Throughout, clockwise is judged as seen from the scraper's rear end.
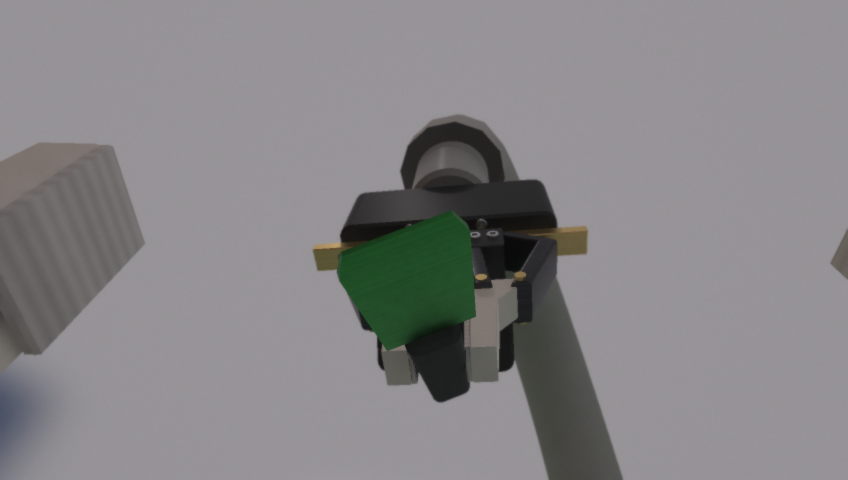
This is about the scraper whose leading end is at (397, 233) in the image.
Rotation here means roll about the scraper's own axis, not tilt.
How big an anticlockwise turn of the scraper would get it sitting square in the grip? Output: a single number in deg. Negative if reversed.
19

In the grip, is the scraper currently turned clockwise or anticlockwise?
clockwise

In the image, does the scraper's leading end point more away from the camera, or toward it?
toward
